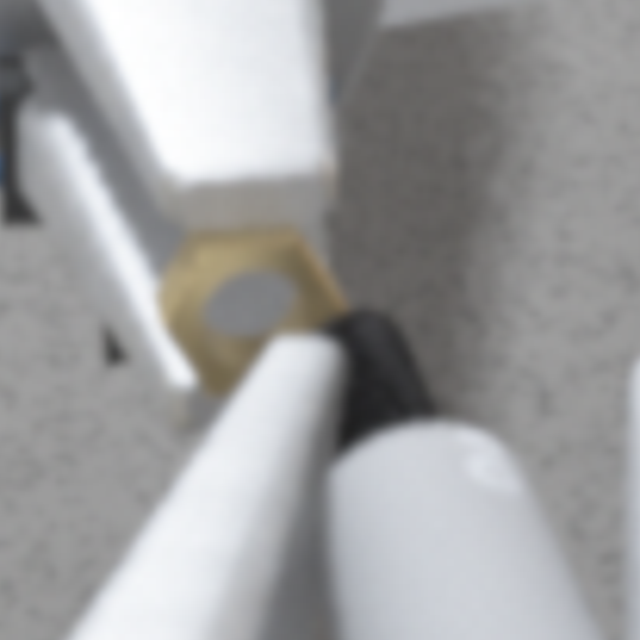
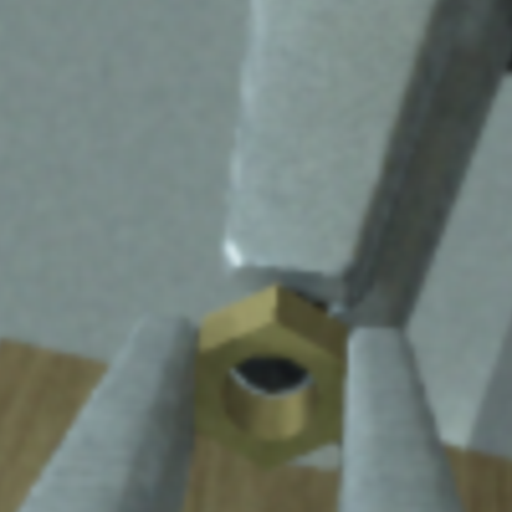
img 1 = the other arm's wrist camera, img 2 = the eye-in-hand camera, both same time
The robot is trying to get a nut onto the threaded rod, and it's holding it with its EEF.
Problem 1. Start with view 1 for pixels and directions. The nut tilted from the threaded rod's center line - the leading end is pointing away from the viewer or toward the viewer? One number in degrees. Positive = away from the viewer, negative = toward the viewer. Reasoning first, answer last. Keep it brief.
Leading end at (254,319)
10 mm back along its center line: (240,275)
If it were straight, that would be at (236,262)
The difference has a component of 12.8 px away from the viewer
At about 10.65 px/mm, that's 12.8 / 10.65 = 1.2 mm
Its back end leans asin(1.2 / 10) = 7° that way, so its leading end points toward the viewer
Answer: -7
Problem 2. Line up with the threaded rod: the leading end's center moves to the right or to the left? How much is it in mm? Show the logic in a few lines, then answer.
Leading end at (254,319), threaded rod at (354,352)
Gap along the axis ≈ 10.2 mm
Pushed straight on, it lands at (274,384)
Its miss has a component of 86.9 px to the left
Scale that way ≈ 13.59 px/mm
Offset = 86.9 / 13.59 = 6.4 mm
Answer: 6.4 mm right
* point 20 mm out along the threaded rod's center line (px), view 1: (310,234)
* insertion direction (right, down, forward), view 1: [0.28, 0.37, -0.89]
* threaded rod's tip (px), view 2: (269,358)
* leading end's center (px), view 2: (274,356)
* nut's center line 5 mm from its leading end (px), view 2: (271,386)
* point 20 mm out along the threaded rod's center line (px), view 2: (227,472)
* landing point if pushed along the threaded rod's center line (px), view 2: (294,304)
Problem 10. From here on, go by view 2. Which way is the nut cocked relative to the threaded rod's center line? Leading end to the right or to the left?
left
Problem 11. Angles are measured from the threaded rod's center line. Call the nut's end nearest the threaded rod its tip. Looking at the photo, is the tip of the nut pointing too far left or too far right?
It's pointing too far left.
